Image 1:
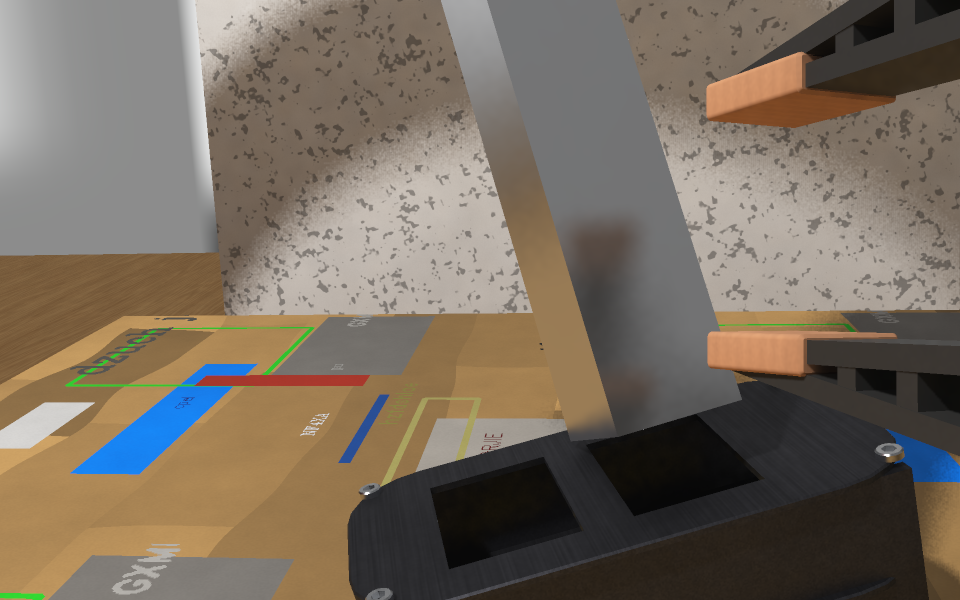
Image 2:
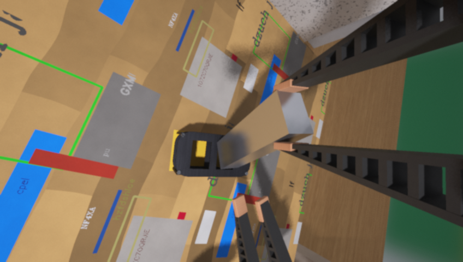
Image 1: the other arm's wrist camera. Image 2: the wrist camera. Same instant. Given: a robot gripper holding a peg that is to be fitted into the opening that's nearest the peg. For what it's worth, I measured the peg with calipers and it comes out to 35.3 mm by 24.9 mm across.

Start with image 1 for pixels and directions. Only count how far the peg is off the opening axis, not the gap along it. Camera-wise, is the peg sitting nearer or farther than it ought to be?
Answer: farther
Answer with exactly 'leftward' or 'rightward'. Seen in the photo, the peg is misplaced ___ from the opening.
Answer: leftward
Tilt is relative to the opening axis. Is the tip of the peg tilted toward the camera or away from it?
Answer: toward
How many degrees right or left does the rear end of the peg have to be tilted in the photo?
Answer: 6° right.
